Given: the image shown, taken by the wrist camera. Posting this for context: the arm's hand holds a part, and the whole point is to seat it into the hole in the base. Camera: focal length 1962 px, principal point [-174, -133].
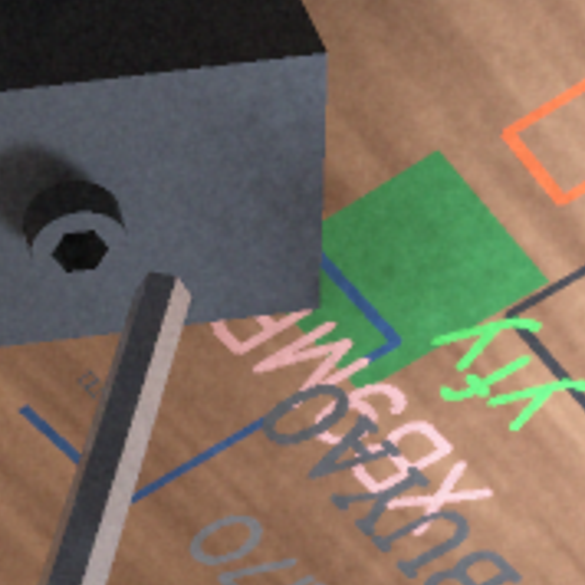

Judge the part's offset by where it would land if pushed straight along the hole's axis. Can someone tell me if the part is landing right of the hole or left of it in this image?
It's landing right of it.

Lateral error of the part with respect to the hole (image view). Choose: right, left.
Right

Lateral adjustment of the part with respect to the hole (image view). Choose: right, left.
Left

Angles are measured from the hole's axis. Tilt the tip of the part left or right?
Left

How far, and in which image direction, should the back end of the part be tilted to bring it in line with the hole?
23° to the right

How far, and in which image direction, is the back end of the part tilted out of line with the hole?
23° to the left

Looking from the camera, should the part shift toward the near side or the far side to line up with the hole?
Far side

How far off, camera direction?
3.9 mm too close to the camera.
